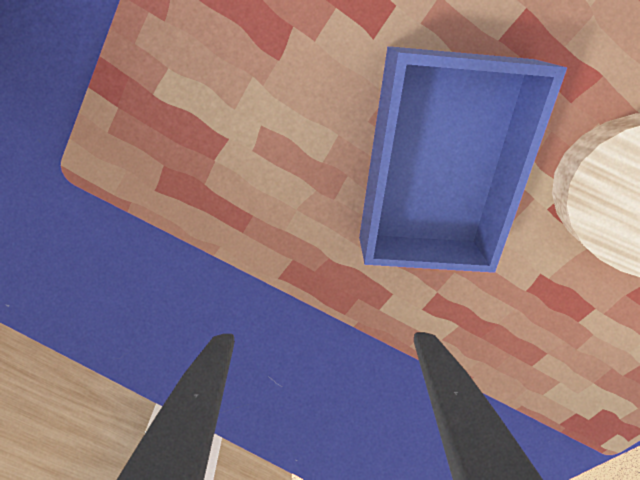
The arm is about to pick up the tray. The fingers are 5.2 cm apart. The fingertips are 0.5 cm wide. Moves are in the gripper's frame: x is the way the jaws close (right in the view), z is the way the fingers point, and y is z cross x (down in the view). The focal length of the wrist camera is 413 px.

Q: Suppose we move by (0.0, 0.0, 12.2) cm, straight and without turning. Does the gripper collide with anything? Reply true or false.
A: true
